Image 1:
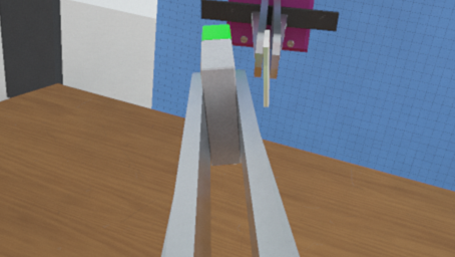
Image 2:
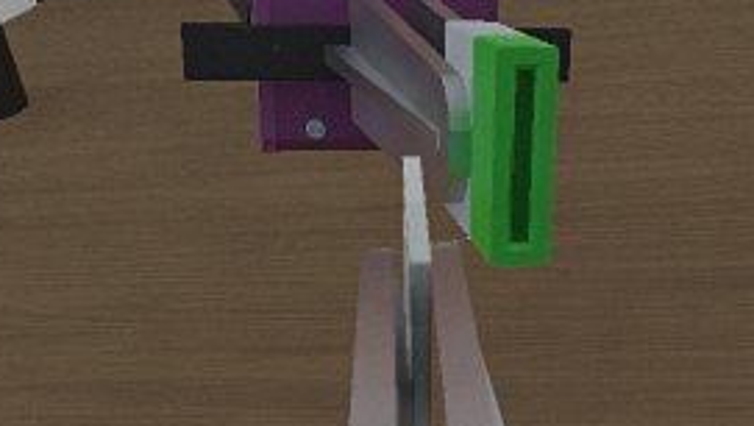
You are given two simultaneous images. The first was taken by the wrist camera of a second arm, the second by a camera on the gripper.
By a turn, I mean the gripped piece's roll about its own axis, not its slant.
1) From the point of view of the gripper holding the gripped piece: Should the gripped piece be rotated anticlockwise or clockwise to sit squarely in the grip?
Anticlockwise
